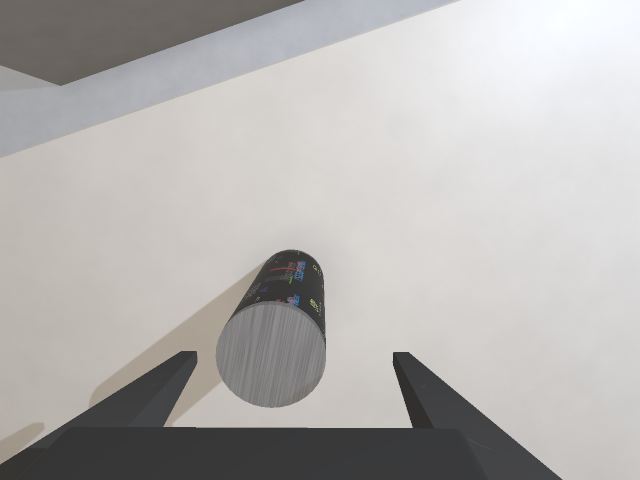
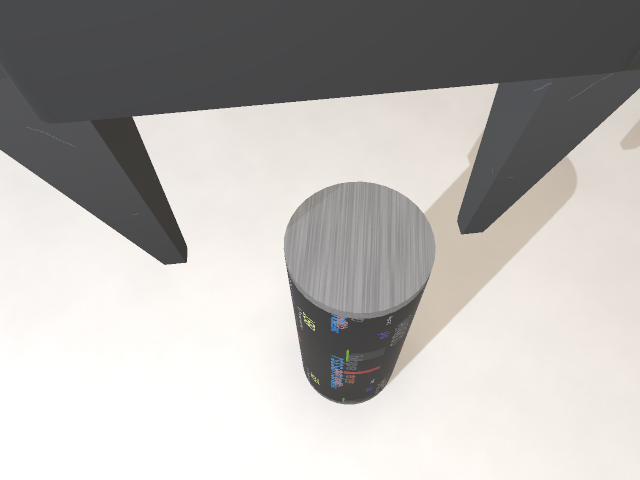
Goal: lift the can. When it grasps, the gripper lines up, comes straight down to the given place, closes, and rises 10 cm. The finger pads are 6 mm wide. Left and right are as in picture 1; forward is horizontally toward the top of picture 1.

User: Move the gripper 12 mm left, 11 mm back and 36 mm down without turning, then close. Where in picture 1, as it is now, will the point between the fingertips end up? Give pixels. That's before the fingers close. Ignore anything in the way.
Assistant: (276, 344)

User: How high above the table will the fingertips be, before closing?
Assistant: 125 mm

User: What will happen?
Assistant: It's held firmly, and lifts cleanly.

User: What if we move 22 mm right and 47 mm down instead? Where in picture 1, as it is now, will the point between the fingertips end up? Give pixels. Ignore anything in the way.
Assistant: (343, 314)

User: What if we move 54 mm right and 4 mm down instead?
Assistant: (426, 352)

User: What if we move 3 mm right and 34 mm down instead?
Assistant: (306, 324)
